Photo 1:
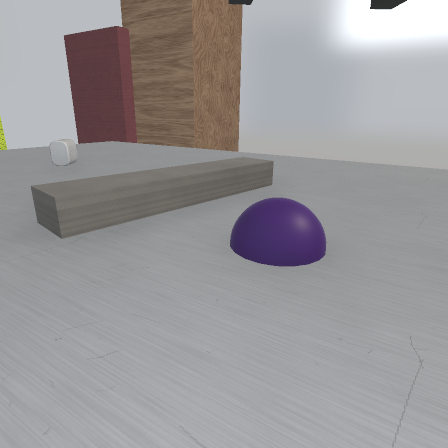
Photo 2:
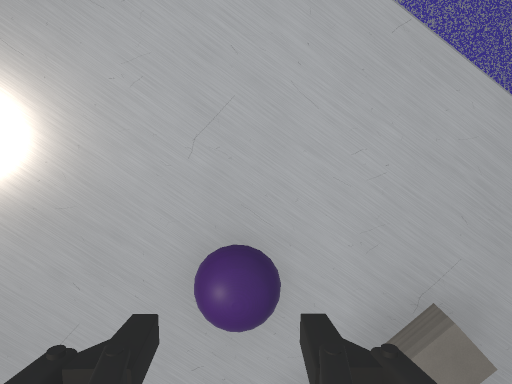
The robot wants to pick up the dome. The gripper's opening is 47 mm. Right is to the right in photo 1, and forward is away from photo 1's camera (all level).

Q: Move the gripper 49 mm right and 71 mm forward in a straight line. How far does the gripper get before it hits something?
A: All the way
